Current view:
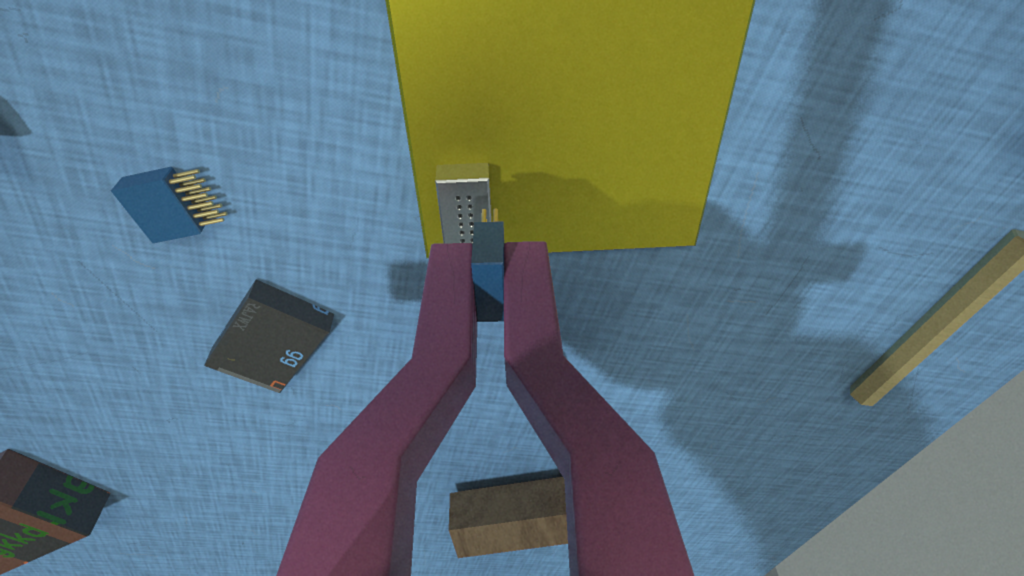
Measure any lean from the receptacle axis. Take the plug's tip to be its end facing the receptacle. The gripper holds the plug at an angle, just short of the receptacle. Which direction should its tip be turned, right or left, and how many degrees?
Left, 2 degrees
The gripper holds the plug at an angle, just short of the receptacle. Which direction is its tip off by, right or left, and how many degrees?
Right, 2 degrees
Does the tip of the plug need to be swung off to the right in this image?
No.
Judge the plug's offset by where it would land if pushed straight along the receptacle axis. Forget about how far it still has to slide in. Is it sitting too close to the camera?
Yes
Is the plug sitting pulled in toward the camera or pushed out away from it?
Pulled in toward the camera, 3.6 mm.
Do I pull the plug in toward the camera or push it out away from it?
Push it out away from the camera, 3.6 mm.
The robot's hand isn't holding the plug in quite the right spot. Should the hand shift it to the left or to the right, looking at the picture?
It should shift it to the left.
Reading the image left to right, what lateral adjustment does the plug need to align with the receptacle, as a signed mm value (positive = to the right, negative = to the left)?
-5.9 mm
